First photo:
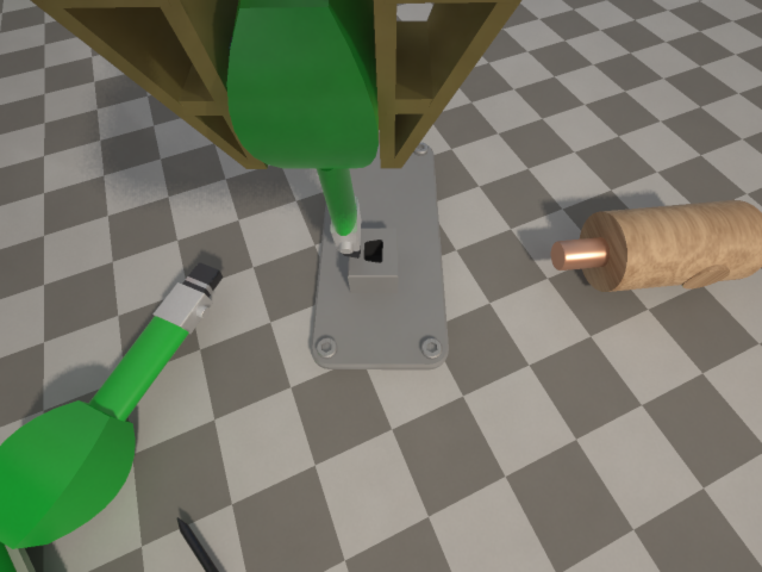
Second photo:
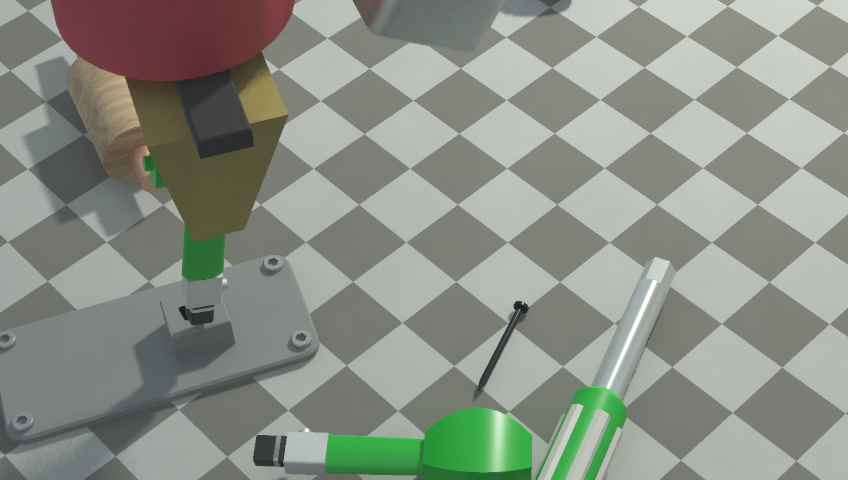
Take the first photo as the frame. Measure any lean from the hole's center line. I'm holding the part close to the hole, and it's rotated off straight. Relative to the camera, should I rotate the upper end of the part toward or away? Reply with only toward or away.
away
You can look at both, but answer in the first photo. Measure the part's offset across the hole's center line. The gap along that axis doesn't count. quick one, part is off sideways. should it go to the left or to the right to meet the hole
to the right
